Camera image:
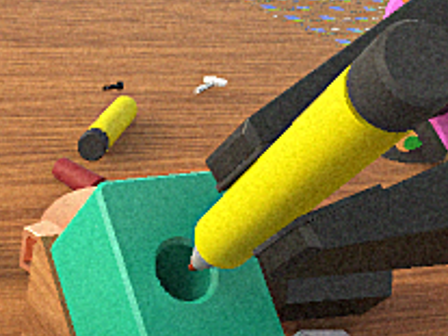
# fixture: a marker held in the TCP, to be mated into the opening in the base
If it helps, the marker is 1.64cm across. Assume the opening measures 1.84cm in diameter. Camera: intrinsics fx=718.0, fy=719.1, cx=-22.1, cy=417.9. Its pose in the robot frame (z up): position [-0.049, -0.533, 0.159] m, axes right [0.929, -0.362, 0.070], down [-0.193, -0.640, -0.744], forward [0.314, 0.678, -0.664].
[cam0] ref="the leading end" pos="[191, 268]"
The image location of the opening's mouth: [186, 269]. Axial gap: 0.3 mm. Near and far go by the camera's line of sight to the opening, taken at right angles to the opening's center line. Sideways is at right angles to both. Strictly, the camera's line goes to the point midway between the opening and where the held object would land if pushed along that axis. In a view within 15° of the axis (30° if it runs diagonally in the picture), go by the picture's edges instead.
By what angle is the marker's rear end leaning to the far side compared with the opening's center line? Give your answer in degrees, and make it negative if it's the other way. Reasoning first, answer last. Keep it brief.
Leading end at [191, 268]
50 mm back along its center line: [282, 186]
If it were straight, that would be at [310, 172]
The difference has a component of 27.2 px to the near side
At about 3.23 px/mm, that's 27.2 / 3.23 = 8.4 mm
Its rear end leans asin(8.4 / 50) = 10° that way, so its leading end points to the far side
So: -10

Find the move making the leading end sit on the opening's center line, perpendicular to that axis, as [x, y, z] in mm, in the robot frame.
[-1.8, -0.1, -0.1]

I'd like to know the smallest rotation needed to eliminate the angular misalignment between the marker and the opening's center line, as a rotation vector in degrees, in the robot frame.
[-3, 8, 5]

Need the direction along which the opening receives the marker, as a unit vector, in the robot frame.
[0.00, 0.57, -0.82]

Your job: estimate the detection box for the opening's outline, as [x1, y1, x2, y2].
[158, 241, 213, 299]

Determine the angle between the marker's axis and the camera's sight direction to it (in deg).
31°

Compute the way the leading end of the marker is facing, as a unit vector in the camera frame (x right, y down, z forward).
[-0.12, 0.17, 0.98]

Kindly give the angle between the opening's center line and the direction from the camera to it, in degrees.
41°

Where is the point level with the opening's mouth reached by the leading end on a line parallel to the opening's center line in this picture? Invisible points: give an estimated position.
[191, 268]

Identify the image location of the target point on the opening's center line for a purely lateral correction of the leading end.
[186, 269]
